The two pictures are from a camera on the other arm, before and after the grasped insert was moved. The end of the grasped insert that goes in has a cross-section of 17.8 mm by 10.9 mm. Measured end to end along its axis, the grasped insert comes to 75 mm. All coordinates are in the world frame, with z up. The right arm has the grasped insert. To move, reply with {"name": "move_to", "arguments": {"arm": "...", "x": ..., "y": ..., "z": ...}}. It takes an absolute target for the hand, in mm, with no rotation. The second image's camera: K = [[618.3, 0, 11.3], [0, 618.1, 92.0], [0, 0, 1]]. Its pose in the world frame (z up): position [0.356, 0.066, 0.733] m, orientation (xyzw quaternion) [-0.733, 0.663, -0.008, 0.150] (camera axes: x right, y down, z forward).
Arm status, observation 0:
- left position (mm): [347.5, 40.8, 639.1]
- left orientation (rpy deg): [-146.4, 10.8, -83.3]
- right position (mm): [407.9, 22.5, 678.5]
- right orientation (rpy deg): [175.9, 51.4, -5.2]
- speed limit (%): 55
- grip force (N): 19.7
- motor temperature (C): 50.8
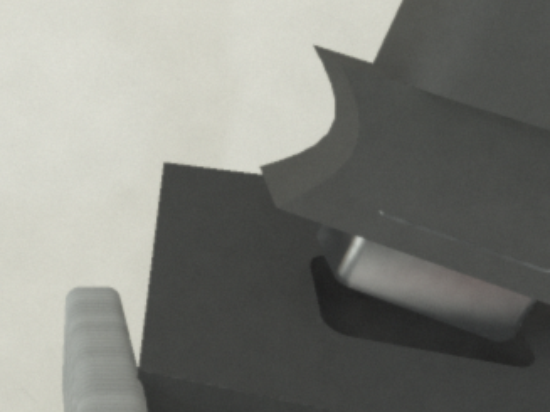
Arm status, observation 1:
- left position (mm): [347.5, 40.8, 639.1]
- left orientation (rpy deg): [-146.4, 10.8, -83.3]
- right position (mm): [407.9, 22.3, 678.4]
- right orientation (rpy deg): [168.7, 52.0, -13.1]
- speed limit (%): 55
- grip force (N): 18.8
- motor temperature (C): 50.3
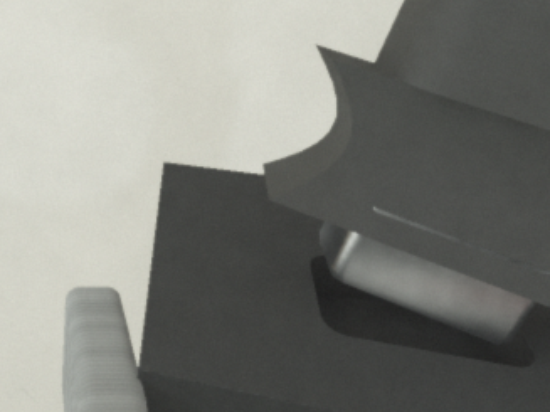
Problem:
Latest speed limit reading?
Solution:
55%

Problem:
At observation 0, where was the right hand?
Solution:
[407.9, 22.5, 678.5]

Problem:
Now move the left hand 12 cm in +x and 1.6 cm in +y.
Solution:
{"name": "move_to", "arguments": {"arm": "left", "x": 467.5, "y": 56.8, "z": 639.1}}
